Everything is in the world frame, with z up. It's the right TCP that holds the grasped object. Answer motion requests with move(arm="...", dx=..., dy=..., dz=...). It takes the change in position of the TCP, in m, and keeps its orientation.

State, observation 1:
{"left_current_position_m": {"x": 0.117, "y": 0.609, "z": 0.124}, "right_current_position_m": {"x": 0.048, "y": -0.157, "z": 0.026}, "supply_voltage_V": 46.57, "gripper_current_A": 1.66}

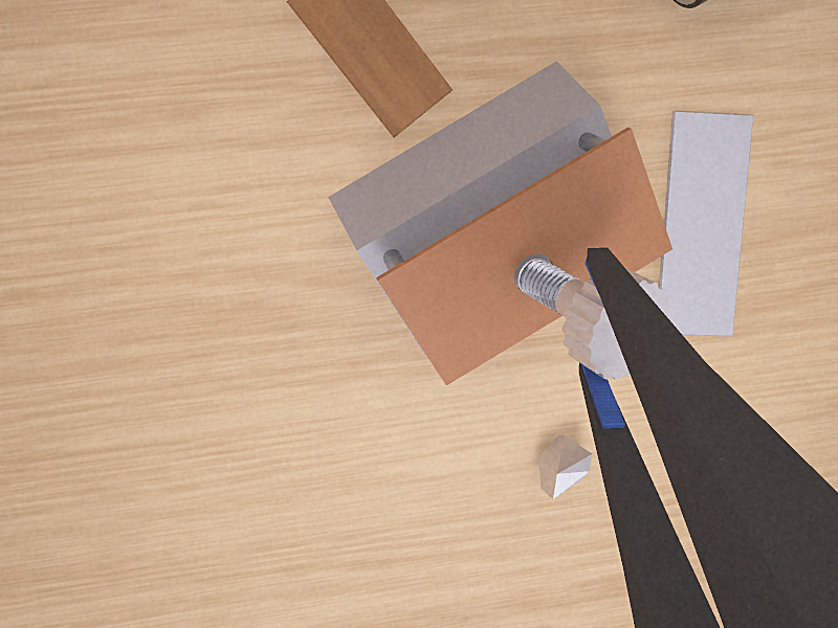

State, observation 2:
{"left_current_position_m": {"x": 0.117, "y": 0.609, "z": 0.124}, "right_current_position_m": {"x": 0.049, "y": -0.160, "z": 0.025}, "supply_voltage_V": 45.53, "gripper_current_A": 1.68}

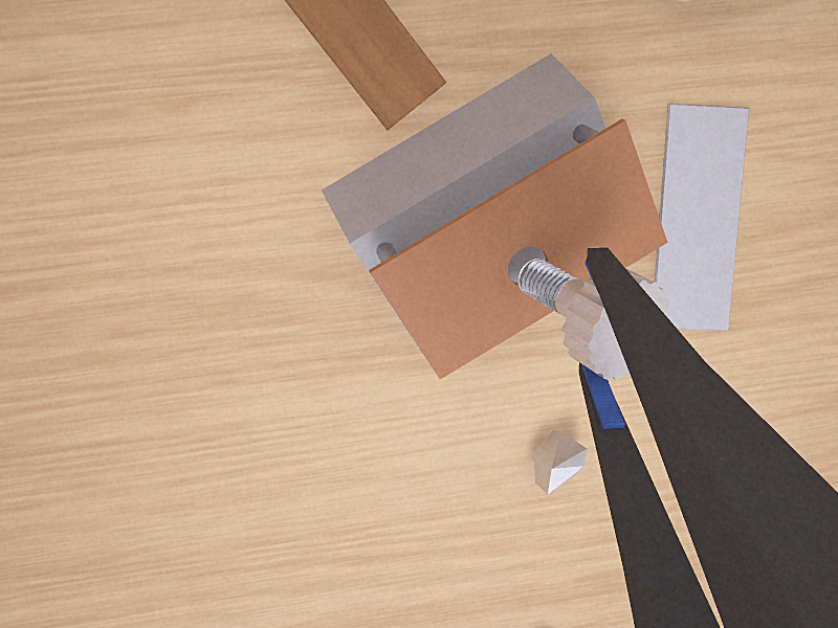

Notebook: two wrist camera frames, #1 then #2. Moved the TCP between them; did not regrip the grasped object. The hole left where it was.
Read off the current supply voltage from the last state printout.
45.53 V
